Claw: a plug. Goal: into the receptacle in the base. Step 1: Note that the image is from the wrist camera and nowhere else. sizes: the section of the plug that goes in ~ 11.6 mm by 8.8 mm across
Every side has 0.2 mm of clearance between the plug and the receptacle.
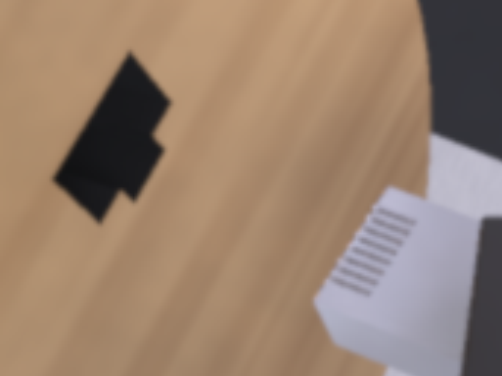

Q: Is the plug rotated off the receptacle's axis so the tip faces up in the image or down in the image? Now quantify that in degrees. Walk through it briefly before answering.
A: Tip at (359, 264)
10 mm back along its center line: (467, 307)
If it were straight, that would be at (467, 301)
The difference has a component of 6.3 px down in the image
At about 12.91 px/mm, that's 6.3 / 12.91 = 0.5 mm
Its back end leans asin(0.5 / 10) = 3° that way, so its tip points up in the image
So: 3 degrees up
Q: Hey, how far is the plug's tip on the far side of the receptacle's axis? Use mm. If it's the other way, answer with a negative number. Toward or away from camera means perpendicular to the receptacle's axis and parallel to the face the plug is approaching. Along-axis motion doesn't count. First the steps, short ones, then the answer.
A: Tip at (359, 264), receptacle at (114, 139)
Gap along the axis ≈ 19.6 mm
Pushed straight in, it lands at (164, 199)
Its miss has a component of 64.7 px farther from the camera
Scale that way ≈ 8.13 px/mm
Offset = 64.7 / 8.13 = 8.0 mm
So: 8.0
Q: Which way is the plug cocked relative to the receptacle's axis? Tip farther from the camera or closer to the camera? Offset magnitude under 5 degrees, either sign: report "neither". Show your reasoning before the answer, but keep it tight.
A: If it were straight, the plug would be seen about 61° from end-on
It's seen about 64° from end-on
Its back end leans 64 - 61 = 3° farther from the camera, so its tip points closer to the camera
So: neither
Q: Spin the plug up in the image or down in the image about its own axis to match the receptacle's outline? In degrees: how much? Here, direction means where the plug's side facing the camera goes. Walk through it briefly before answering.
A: Across its tip, its midline runs from (321, 322) to (394, 209)
Matched to the receptacle, that would run from (324, 326) to (392, 204)
So it's rolled about 8° up in the image
So: 8 degrees down
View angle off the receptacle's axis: 50 degrees
